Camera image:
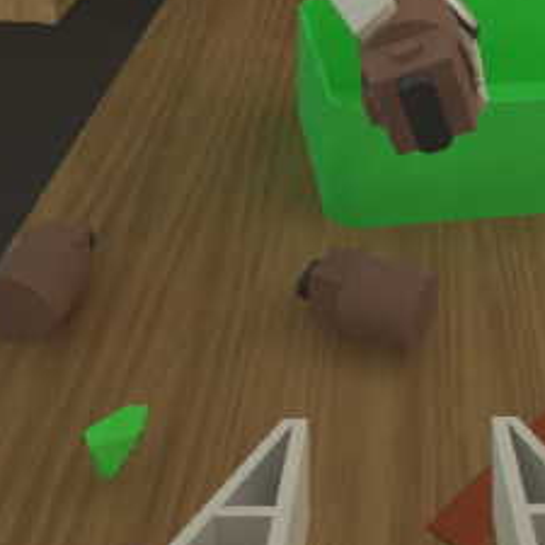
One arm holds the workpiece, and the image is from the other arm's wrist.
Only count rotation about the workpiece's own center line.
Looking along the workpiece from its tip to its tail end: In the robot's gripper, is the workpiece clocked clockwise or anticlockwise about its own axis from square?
Clockwise

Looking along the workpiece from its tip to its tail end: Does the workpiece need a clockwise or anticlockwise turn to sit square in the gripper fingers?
Anticlockwise

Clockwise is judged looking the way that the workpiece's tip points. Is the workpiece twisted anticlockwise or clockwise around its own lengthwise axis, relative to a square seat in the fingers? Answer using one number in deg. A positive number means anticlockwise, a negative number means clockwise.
23

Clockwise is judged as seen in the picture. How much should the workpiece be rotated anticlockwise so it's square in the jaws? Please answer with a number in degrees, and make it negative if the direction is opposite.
23
